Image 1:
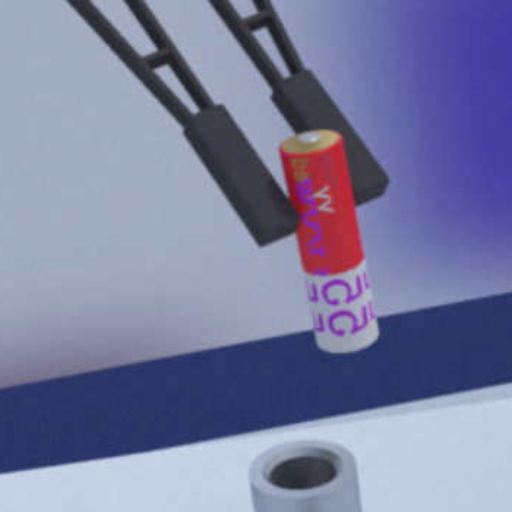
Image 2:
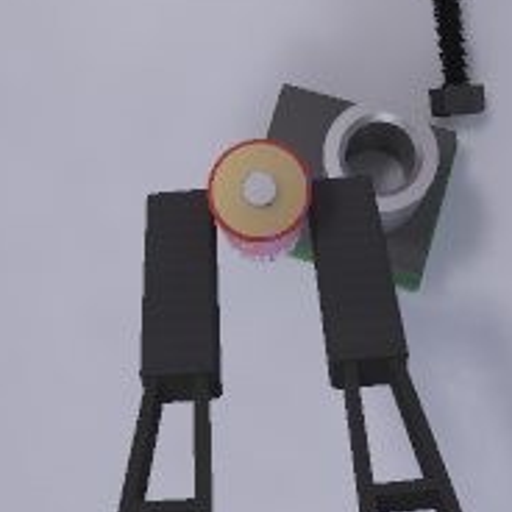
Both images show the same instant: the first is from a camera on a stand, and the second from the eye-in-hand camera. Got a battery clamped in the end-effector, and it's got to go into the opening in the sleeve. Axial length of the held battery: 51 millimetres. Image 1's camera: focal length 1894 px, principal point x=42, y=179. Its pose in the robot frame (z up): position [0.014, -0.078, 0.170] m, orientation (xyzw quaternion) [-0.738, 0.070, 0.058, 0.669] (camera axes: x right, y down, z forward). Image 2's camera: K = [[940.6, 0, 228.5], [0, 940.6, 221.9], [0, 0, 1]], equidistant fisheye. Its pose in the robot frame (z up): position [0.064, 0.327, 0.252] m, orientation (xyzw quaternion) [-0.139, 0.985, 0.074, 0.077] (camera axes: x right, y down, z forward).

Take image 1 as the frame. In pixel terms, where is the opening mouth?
x=302, y=468
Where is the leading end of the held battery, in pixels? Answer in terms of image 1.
x=347, y=339
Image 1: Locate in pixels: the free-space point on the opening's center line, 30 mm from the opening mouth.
x=286, y=350
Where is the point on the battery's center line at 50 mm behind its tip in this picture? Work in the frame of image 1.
x=309, y=141
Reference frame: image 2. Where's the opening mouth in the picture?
x=381, y=154
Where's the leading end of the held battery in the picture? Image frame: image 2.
x=262, y=225
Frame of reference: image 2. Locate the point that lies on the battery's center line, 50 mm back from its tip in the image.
x=259, y=190
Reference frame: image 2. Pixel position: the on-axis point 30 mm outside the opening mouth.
x=392, y=117
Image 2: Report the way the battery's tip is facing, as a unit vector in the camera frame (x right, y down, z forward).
[0.04, 0.10, 0.99]
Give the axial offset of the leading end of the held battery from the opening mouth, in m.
0.017 m
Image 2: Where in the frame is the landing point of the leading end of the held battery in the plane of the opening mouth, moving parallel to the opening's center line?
x=267, y=238
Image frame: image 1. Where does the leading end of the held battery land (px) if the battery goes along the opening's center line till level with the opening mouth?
x=355, y=403
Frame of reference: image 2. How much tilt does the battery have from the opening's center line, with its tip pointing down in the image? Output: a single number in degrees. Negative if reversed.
-3
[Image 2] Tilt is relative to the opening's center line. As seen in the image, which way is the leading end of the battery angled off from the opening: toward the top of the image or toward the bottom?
top
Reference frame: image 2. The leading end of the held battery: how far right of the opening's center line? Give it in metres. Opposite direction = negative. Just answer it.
-0.024
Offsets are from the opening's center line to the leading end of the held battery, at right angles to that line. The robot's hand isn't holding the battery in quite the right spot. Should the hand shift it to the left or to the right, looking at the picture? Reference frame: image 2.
It should shift it to the right.
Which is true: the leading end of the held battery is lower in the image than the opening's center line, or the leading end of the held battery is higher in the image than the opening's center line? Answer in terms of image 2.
lower
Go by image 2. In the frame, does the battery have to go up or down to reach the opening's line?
It has to go up in the frame.
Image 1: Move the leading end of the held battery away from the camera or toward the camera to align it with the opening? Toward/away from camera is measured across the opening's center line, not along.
toward
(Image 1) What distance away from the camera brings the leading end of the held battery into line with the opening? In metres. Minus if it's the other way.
-0.026
